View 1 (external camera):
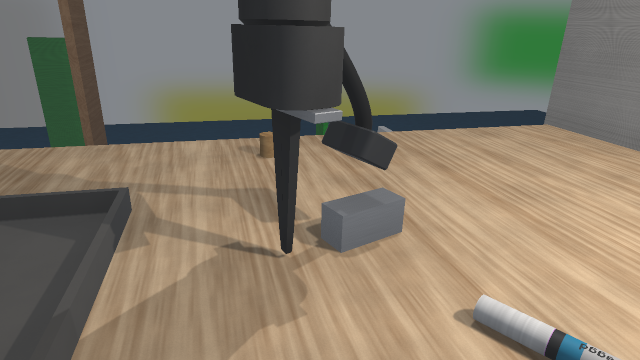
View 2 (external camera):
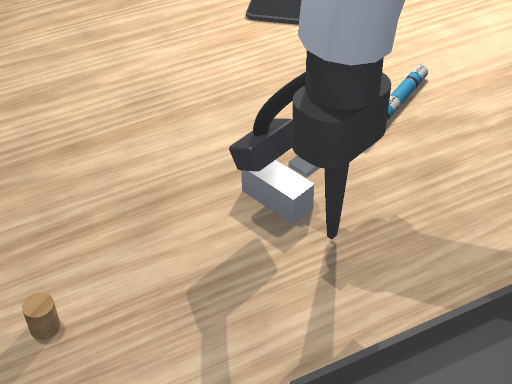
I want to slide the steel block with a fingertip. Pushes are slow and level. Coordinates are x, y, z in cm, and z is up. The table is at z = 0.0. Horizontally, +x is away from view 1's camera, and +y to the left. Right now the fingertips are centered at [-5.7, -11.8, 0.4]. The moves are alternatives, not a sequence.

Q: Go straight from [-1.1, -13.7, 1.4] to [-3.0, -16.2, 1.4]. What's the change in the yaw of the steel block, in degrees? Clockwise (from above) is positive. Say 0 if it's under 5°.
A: -25

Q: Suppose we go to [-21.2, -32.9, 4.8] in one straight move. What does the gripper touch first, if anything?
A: Nothing

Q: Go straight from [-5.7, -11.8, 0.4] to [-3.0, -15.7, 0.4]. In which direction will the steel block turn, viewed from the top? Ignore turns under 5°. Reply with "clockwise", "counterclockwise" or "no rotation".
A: no rotation

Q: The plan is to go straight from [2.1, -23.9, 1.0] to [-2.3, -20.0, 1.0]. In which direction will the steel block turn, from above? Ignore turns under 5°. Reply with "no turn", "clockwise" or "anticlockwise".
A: clockwise

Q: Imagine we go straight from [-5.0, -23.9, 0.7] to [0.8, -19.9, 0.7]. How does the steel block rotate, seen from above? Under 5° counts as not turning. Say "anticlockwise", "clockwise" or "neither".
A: anticlockwise

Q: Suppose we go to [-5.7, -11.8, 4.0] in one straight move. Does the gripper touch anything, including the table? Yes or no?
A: No
